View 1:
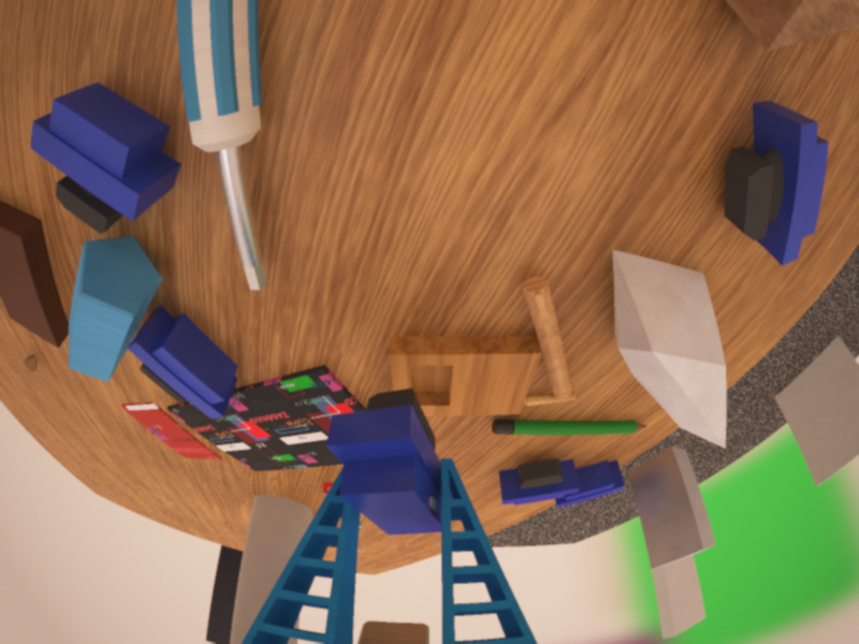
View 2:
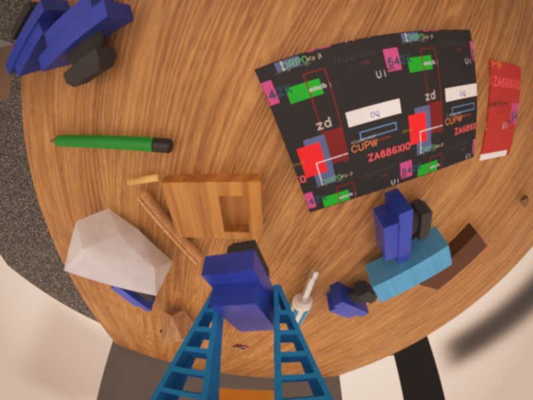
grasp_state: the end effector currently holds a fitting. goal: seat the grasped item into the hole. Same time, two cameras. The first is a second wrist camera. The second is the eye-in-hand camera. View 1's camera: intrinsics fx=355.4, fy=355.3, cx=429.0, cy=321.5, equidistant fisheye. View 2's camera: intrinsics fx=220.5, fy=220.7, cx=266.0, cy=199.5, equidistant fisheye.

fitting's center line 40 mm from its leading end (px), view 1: [399, 507]
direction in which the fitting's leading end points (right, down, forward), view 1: [0.00, -0.64, 0.77]
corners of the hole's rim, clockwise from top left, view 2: [218, 195], [246, 195], [249, 232], [224, 231]
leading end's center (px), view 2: [250, 252]
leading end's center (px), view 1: [404, 408]
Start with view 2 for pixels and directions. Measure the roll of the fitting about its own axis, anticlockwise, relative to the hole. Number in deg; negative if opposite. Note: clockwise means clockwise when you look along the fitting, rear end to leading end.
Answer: 15
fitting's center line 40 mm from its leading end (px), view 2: [247, 314]
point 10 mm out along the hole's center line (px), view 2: [232, 225]
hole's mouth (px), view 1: [431, 387]
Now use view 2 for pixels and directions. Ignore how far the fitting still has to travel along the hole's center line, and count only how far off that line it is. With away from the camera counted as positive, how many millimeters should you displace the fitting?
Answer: -11.3 mm
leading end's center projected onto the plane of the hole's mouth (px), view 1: [406, 368]
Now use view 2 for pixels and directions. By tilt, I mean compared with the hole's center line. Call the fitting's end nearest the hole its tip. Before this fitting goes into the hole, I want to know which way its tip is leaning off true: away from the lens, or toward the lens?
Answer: Toward the lens
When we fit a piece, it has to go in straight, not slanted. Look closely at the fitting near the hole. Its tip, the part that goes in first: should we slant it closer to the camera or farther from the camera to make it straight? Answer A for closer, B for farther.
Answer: B
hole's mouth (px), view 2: [234, 215]
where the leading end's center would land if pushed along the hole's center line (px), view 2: [252, 230]
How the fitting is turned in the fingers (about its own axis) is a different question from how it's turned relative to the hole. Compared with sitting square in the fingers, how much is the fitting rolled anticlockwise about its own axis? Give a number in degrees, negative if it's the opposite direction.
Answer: 15
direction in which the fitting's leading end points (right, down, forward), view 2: [0.00, -0.64, 0.77]
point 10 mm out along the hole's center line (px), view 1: [432, 405]
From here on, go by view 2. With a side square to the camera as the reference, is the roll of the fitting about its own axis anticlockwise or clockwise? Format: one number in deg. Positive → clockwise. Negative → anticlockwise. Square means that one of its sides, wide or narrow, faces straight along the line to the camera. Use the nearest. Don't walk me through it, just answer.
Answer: -20
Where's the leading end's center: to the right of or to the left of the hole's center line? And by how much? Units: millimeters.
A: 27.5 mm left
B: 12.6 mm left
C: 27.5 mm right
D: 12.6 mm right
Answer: D
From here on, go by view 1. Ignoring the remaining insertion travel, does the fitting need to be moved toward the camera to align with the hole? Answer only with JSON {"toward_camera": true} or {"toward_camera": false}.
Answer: {"toward_camera": false}
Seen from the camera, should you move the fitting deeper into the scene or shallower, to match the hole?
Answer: Deeper
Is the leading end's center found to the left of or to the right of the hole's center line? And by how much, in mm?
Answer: left, 11.1 mm
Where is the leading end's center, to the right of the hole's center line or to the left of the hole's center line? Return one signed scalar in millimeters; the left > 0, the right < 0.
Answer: 11.1
